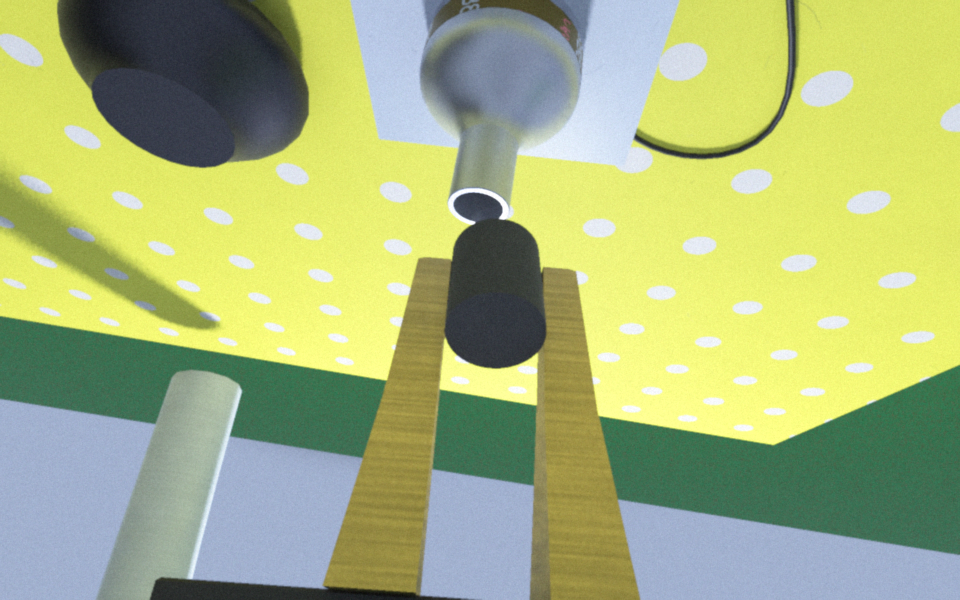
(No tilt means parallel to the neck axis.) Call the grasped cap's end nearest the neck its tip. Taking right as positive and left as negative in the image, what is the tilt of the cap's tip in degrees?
-4°

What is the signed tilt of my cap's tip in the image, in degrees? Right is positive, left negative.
-4°

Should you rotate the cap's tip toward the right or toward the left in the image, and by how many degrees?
Toward the right, 4°

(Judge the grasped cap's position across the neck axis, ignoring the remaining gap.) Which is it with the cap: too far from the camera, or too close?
Too far from the camera, 1.3 mm.

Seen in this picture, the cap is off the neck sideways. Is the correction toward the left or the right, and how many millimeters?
Toward the left, 5.7 mm

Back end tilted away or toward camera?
toward

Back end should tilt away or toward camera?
away
